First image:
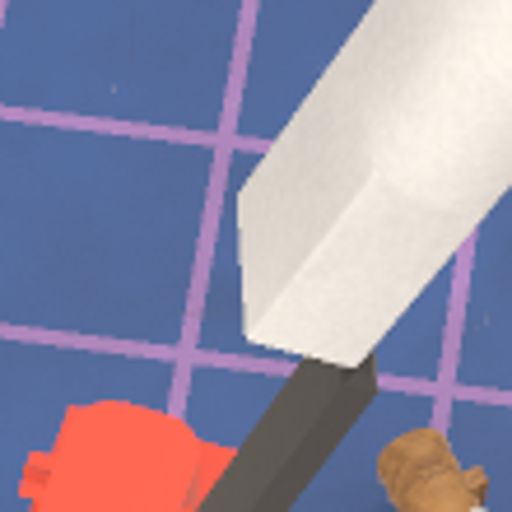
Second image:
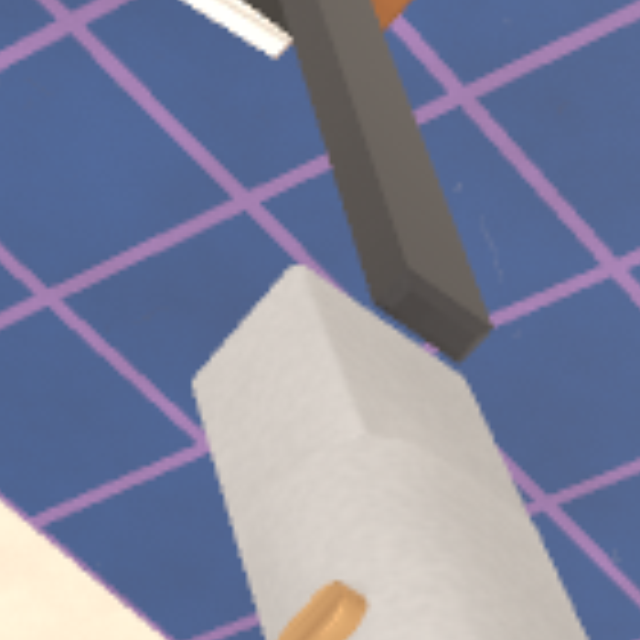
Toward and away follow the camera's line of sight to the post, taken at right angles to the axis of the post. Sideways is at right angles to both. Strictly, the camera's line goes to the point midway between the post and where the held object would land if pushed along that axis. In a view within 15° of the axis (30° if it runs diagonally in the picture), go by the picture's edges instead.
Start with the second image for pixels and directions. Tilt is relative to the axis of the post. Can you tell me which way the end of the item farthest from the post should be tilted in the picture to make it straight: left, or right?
Left

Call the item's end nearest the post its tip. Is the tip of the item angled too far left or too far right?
Too far left

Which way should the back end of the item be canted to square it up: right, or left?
It should be canted left.

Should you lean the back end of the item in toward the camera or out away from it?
away

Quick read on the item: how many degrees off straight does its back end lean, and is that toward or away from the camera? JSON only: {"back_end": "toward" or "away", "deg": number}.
{"back_end": "toward", "deg": 2}

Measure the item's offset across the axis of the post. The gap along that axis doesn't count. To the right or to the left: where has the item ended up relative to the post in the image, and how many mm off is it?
To the left, 7.4 mm

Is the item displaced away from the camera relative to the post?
Yes
